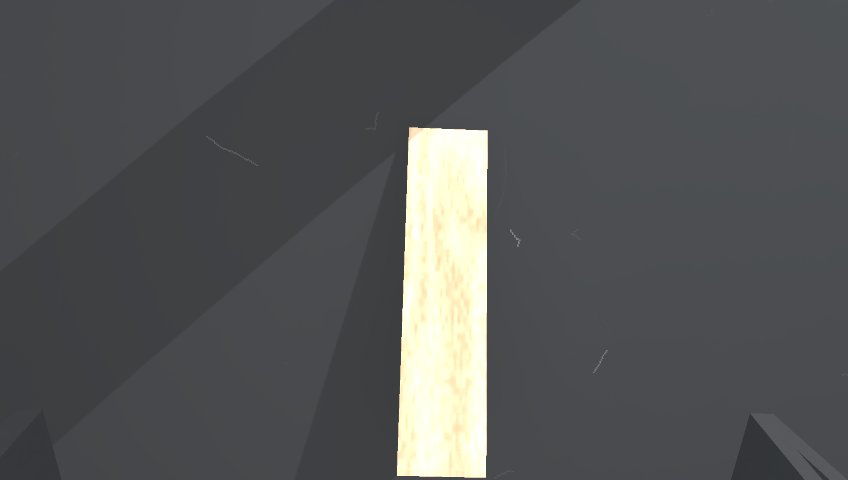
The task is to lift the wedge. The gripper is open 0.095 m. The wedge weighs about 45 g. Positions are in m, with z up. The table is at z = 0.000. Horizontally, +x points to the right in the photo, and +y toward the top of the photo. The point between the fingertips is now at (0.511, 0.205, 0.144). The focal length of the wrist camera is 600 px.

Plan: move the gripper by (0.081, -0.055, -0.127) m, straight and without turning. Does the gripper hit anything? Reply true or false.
true

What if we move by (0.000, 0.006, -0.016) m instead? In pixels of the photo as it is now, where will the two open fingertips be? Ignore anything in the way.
(107, 364) and (689, 368)

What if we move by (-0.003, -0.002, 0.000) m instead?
(31, 458) and (718, 460)

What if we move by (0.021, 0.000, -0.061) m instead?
(292, 322) and (686, 326)
